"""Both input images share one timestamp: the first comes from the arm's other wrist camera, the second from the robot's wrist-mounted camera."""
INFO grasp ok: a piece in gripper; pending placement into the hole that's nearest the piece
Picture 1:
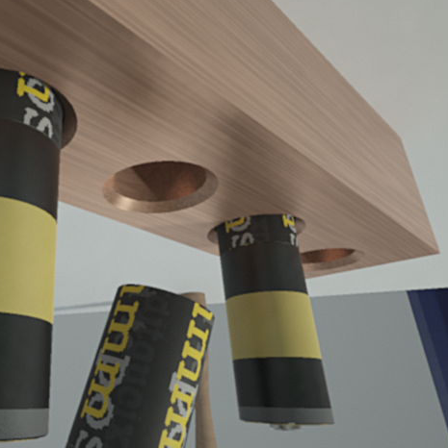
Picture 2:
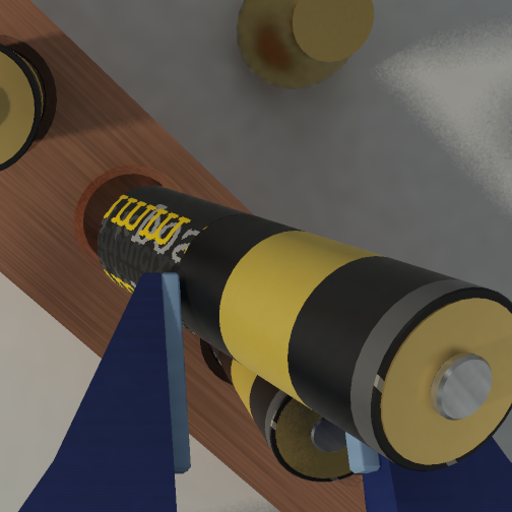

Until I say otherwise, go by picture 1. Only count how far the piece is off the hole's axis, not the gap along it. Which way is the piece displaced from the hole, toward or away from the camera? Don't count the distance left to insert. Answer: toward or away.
away

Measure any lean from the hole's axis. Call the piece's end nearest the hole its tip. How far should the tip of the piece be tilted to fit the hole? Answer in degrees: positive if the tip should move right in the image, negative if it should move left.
-19°
